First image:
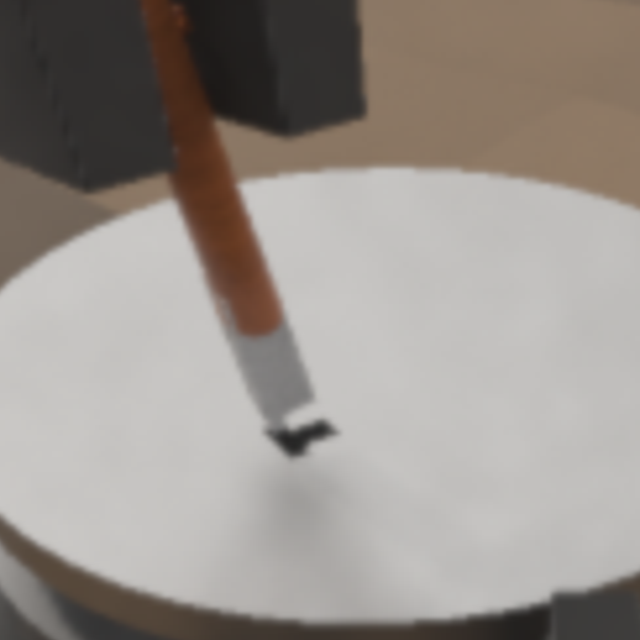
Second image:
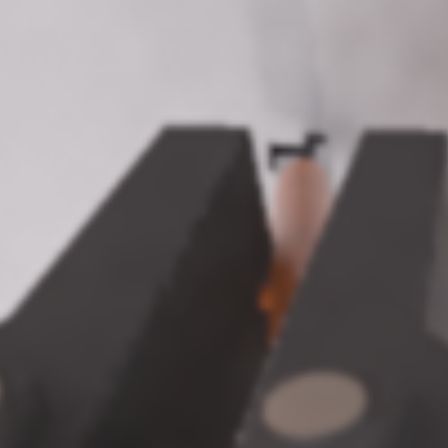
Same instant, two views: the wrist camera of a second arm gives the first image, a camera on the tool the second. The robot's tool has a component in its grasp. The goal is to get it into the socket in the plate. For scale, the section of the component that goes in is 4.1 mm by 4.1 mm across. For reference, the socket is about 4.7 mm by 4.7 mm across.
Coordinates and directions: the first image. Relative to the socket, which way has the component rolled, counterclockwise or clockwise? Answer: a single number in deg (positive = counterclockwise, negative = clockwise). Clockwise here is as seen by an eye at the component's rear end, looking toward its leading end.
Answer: -4
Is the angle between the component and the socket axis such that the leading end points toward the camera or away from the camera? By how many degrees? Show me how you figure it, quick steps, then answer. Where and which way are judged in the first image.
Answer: If it were straight, the component would be seen about 58° from end-on
It's seen about 48° from end-on
Its rear end leans 58 - 48 = 10° toward the camera, so its leading end points away from the camera
=> away, 10°
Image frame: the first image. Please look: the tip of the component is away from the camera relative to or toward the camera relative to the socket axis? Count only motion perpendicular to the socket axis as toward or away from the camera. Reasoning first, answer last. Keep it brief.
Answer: The first image: leading end at [287, 406], socket at [304, 435]
The second image: leading end at [303, 168], socket at [297, 159]
Let g be the gap along the axis, d the offset away from the first image's camera, and s the offset to the right in the first image
s ≈ -1.0 mm
In the first image it looks 2.2 mm out along the axis: 0.84 g + 0.54 d = 2.2
In the second image it looks 0.3 mm out along the axis: 0.43 g + 0.88 d + 0.18 s = 0.3
Solving: g = 3.3 mm, d = -1.1 mm
=> toward
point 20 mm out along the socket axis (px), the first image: [280, 180]
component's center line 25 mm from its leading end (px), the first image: [175, 110]
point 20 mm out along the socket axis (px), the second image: [220, 255]
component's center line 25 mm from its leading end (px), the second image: [302, 271]
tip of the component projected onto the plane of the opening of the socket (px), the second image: [313, 155]
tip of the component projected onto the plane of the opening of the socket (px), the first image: [291, 443]
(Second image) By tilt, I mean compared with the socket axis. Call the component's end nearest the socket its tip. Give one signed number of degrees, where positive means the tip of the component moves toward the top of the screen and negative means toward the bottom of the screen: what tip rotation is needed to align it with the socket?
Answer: 3
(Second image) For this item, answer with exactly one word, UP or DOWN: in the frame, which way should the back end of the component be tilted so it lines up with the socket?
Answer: DOWN
